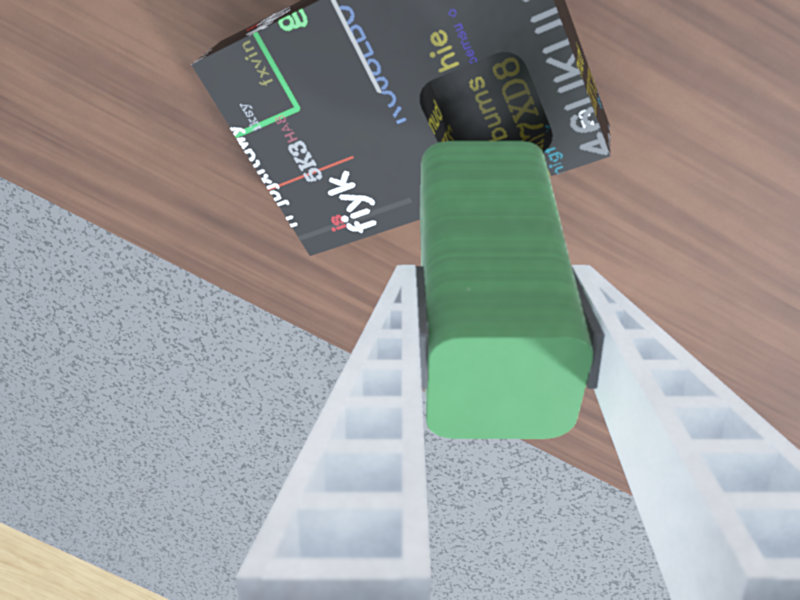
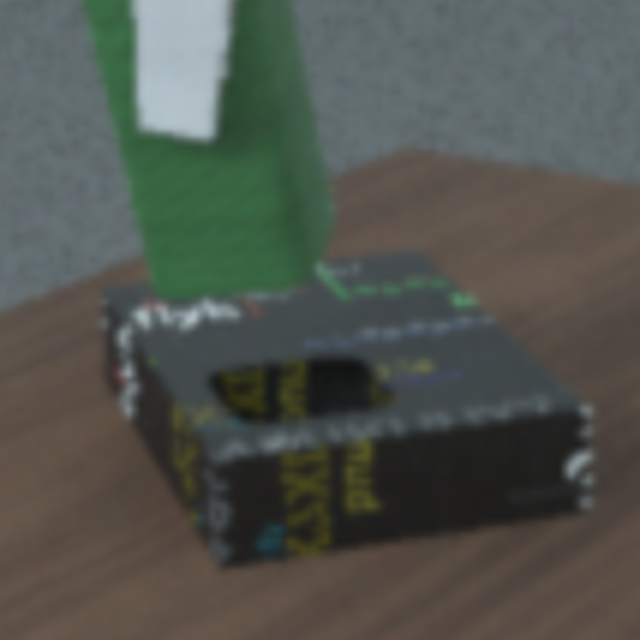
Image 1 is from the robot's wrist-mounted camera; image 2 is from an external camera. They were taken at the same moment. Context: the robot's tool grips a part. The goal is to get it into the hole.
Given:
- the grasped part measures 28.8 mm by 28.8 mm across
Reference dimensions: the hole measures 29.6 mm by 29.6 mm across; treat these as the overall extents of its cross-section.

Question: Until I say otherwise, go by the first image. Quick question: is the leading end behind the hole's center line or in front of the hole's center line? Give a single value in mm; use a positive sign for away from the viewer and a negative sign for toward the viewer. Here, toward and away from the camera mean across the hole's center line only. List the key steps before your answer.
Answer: The first image: leading end at (480, 192), hole at (485, 118)
The second image: leading end at (246, 253), hole at (300, 388)
Let g be the gap along the axis, d the offset away from the first image's camera, and s the offset to the right in the first image
s ≈ 3.8 mm
In the first image it looks 17.1 mm out along the axis: 0.4 g + 0.91 d - 0.02 s = 17.1
In the second image it looks 23.6 mm out along the axis: 0.94 g + 0.14 d - 0.32 s = 23.6
Solving: g = 25.2 mm, d = 7.8 mm
Answer: +7.8

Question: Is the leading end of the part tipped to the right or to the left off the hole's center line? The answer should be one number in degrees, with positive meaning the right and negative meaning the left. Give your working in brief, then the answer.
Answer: Leading end at (480, 192)
50 mm back along its center line: (499, 343)
If it were straight, that would be at (446, 317)
The difference has a component of 59.1 px to the right
At about 5.22 px/mm, that's 59.1 / 5.22 = 11.3 mm
Its tail end leans asin(11.3 / 50) = 13° that way, so its leading end points to the left
Answer: -13

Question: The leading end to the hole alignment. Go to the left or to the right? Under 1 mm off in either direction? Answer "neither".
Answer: Left

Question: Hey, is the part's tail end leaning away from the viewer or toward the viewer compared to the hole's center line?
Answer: Away

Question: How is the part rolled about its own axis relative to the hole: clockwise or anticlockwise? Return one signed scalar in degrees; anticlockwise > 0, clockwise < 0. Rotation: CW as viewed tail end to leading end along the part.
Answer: -27
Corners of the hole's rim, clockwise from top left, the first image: (411, 88), (517, 44), (559, 148), (457, 183)
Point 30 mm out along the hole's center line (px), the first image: (469, 170)
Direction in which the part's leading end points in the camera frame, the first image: [0.00, -0.69, 0.73]
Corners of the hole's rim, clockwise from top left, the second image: (198, 371), (356, 351), (405, 406), (238, 429)
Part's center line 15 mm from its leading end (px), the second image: (228, 177)
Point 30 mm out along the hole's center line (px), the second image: (294, 225)
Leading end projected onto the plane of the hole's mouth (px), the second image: (251, 391)
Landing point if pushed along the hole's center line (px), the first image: (492, 148)
